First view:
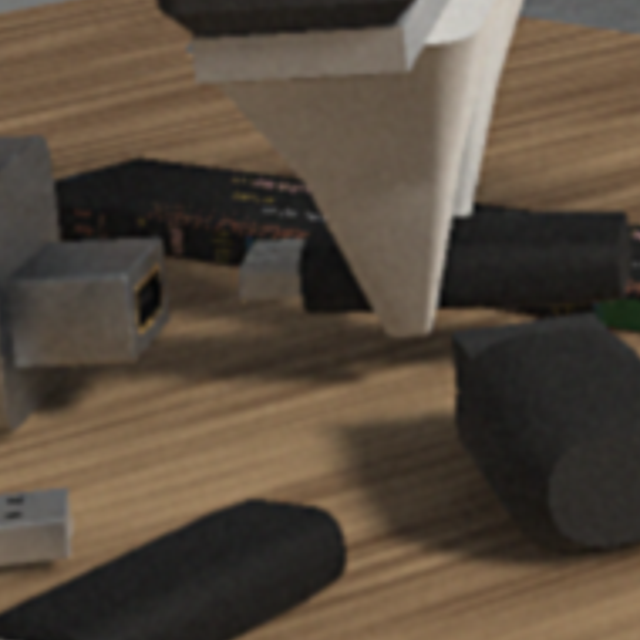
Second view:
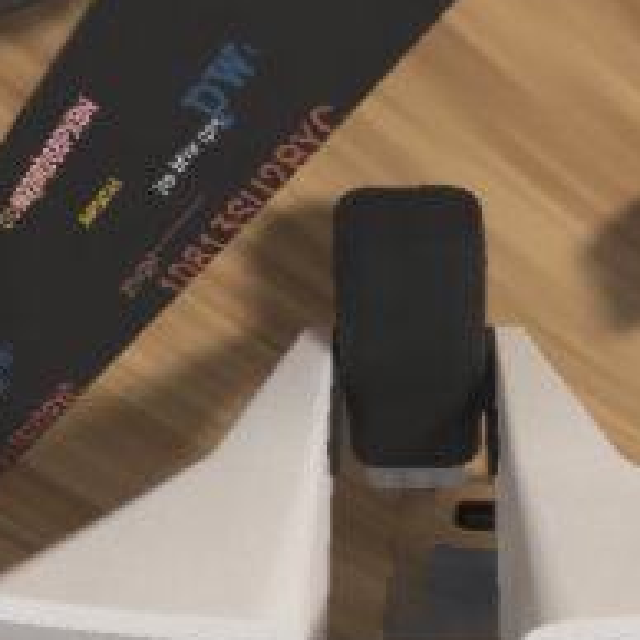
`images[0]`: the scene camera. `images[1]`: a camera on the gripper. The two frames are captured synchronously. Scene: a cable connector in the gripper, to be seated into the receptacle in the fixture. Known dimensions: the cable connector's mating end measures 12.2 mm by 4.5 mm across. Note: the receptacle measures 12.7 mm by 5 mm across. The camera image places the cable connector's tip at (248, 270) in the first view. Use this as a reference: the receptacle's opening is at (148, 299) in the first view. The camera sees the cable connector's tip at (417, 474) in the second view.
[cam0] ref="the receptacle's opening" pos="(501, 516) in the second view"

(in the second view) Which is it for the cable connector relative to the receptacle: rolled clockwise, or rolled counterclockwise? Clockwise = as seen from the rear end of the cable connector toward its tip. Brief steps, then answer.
Across its tip, its midline runs from (369, 474) to (464, 473)
Matched to the receptacle, that would run from (369, 471) to (464, 476)
So it's rolled about 5° counterclockwise
So: counterclockwise
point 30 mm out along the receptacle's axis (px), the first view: (386, 288)
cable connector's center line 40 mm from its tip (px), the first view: (562, 257)
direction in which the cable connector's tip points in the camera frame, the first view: [-0.99, 0.05, 0.12]
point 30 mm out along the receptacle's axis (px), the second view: (514, 389)
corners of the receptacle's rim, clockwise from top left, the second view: (455, 498), (549, 502), (549, 533), (453, 529)
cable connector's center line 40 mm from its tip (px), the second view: (409, 268)
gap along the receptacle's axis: 10.2 mm
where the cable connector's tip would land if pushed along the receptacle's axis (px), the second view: (417, 513)
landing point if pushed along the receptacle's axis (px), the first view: (169, 274)
